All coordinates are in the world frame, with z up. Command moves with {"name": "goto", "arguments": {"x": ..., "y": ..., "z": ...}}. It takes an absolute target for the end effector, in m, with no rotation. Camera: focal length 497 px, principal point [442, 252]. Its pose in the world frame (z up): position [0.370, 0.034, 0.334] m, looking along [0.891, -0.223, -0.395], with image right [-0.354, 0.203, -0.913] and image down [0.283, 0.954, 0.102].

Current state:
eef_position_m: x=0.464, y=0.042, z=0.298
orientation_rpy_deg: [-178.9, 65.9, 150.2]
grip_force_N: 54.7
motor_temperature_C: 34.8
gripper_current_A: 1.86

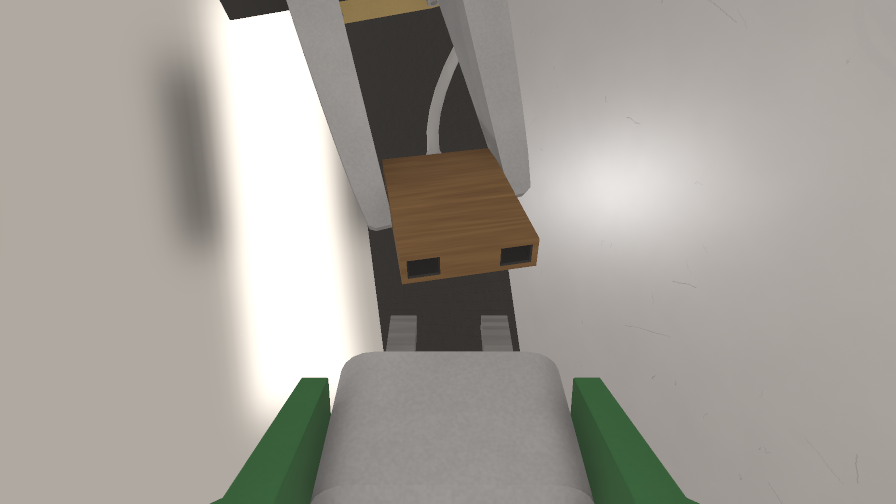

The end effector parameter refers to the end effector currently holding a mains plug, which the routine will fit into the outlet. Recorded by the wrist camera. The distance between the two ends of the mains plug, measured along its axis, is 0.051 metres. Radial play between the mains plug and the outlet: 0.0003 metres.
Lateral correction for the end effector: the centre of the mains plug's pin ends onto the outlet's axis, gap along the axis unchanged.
{"name": "goto", "arguments": {"x": 0.450, "y": 0.033, "z": 0.295}}
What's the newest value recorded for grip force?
54.7 N
